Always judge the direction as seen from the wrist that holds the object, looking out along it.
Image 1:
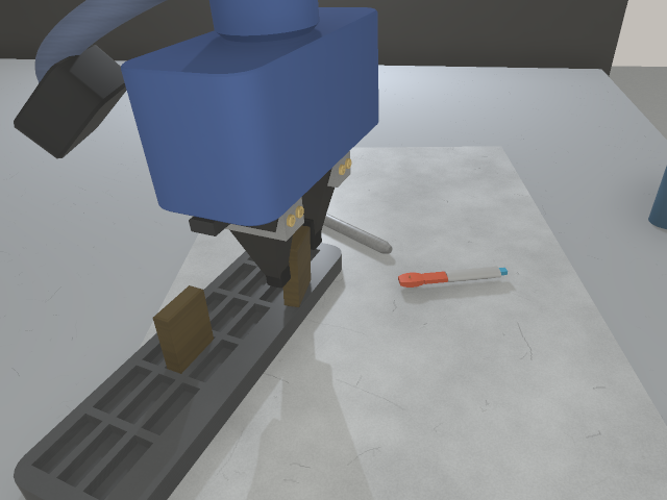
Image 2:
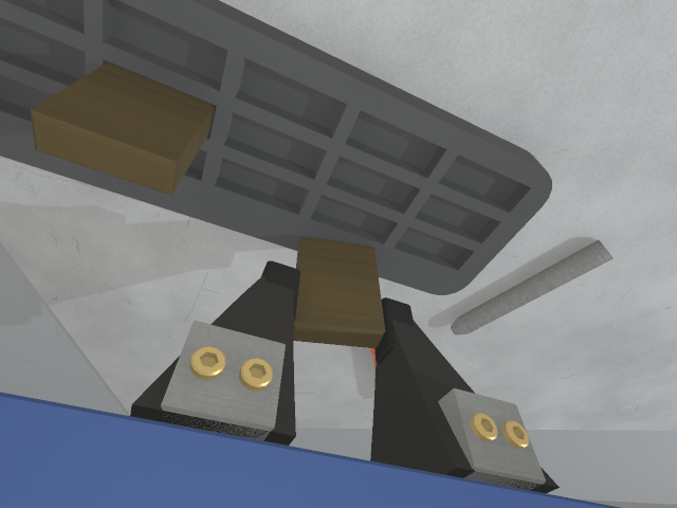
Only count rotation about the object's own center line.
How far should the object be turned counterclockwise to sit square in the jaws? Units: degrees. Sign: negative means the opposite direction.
-13
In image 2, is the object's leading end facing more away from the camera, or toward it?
away
